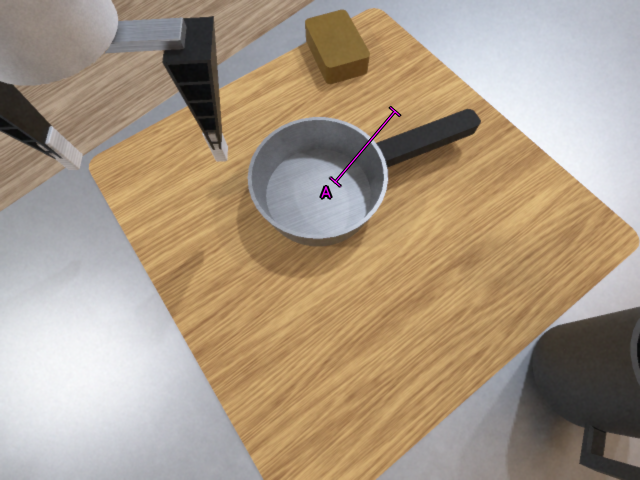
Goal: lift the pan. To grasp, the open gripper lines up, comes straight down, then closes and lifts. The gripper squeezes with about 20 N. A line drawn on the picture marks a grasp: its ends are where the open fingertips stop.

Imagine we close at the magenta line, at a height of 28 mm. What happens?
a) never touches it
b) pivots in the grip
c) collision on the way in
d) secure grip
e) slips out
b
